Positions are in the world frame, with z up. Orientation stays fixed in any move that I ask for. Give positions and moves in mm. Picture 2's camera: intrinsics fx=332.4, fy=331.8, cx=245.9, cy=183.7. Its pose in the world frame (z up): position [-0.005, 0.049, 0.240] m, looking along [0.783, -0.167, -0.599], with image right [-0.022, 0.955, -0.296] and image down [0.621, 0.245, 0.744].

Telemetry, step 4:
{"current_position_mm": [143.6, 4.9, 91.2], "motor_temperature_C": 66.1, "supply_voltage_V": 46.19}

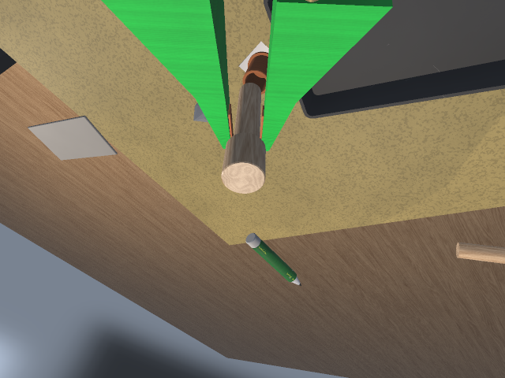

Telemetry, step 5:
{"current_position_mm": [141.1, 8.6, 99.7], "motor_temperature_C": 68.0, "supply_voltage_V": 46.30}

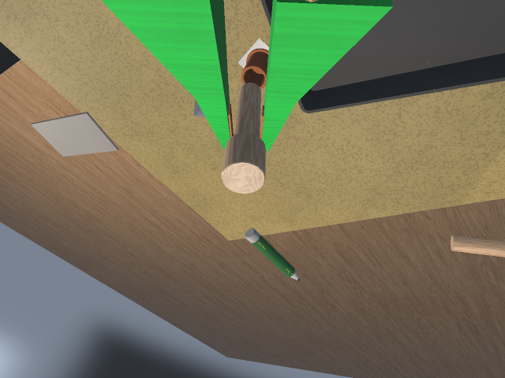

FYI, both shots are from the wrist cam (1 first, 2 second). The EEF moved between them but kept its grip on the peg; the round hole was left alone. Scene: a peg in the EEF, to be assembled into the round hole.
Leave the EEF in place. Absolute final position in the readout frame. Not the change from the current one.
[141.1, 8.6, 99.7]
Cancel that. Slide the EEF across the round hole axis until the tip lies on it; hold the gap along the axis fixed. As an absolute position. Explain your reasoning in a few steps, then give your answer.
Now at [141.1, 8.6, 99.7]
Move by [0.3, -2.1, 0.1]
x: 141.1 + 0.3 = 141.4
y: 8.6 - 2.1 = 6.5
z: 99.7 + 0.1 = 99.8
=> [141.4, 6.5, 99.8]
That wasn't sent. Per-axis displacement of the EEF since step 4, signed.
[-2.5, 3.7, 8.5]
